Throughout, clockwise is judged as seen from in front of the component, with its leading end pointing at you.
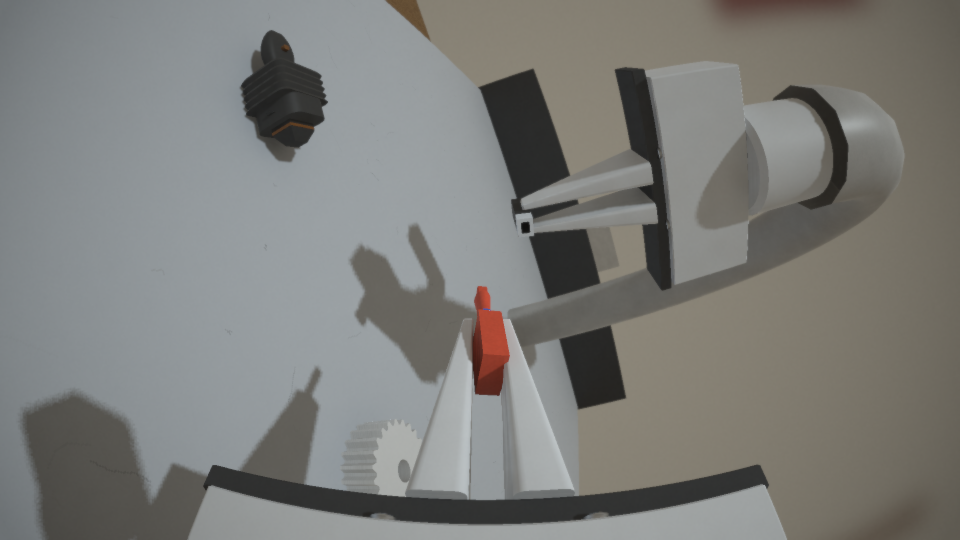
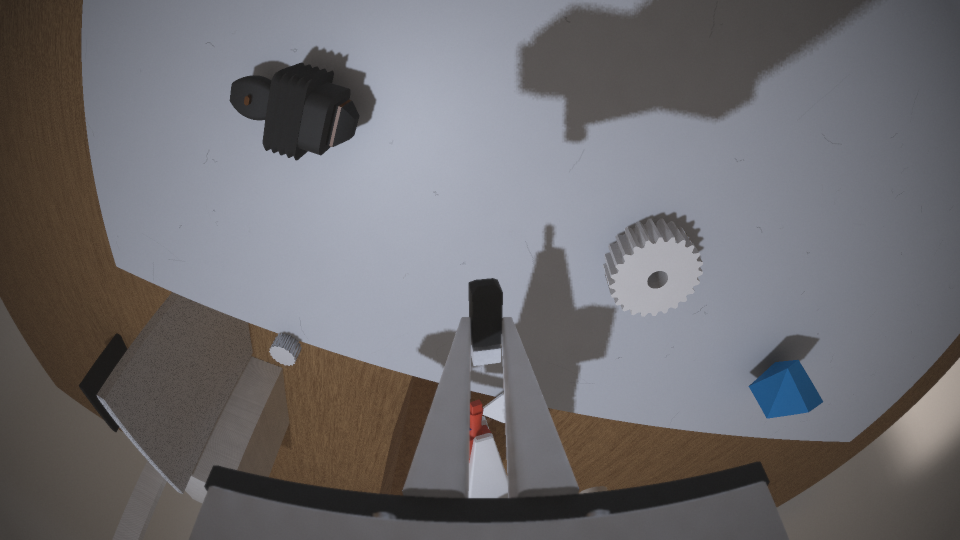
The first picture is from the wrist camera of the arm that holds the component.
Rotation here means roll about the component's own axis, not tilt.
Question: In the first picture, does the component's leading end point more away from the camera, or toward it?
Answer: Away
